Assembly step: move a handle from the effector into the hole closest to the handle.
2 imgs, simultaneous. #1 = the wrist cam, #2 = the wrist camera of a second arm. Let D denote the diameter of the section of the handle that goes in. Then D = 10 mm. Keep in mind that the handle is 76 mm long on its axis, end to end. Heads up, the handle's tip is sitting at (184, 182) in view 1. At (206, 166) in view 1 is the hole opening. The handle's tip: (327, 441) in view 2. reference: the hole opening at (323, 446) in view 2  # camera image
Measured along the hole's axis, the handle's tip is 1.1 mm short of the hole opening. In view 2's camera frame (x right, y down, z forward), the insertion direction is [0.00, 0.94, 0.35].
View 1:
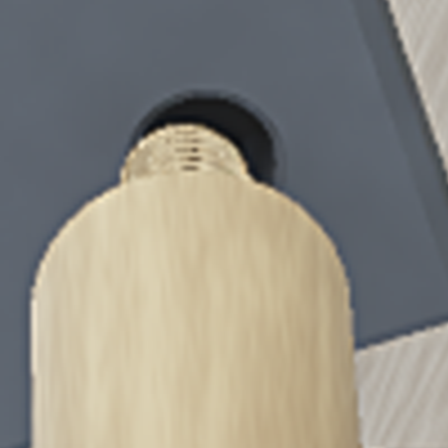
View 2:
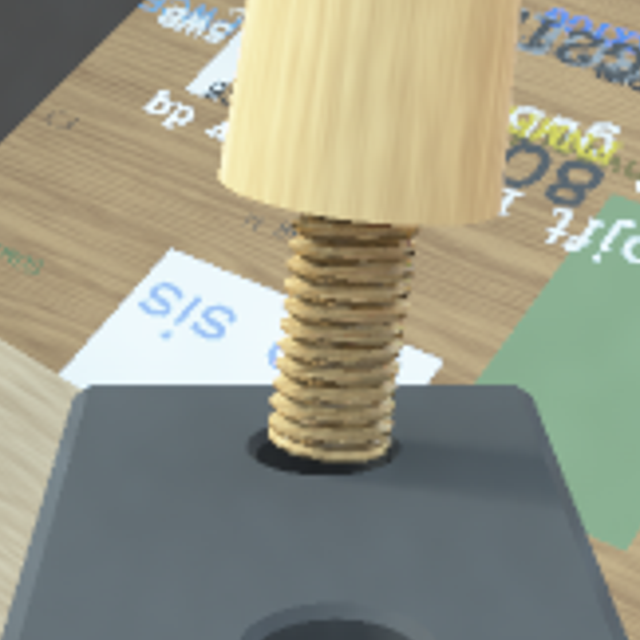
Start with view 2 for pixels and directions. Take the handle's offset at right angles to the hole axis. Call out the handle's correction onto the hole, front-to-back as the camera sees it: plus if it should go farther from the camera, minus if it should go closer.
+2 mm
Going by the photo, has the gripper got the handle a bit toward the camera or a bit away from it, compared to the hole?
A bit toward the camera, 2 mm.
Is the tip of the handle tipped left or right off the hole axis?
left
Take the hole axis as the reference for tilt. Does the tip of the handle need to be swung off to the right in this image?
Yes.
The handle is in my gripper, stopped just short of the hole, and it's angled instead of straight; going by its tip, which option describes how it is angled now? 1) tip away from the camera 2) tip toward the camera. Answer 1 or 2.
2
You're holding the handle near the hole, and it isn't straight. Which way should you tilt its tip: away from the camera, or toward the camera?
away
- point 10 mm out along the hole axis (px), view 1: (201, 214)
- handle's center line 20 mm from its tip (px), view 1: (191, 313)
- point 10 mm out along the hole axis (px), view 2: (324, 328)
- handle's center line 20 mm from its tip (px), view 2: (359, 194)
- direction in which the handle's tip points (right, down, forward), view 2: [-0.11, 0.94, 0.31]
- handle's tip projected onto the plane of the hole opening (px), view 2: (327, 454)
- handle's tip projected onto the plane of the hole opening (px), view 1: (184, 176)
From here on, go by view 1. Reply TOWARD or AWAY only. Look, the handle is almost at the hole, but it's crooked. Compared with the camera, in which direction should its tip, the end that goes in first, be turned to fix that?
AWAY
